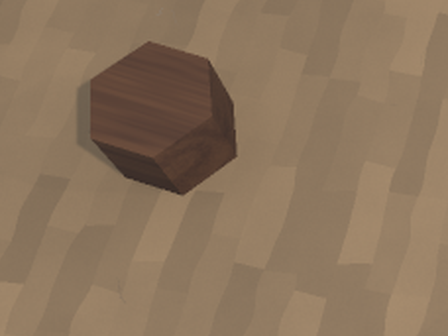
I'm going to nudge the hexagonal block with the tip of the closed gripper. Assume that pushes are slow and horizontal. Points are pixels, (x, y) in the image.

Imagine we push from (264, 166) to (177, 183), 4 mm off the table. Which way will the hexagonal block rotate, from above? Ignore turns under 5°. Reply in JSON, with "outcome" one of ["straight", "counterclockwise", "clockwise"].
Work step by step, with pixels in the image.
In the image, it goes mostly left.
The center of mass is at (166, 119). Projected to the push's height, it's at (176, 133).
The push's line passes below the center of mass.
Pushing left, below the center of mass, turns it clockwise.
Answer: {"outcome": "clockwise"}
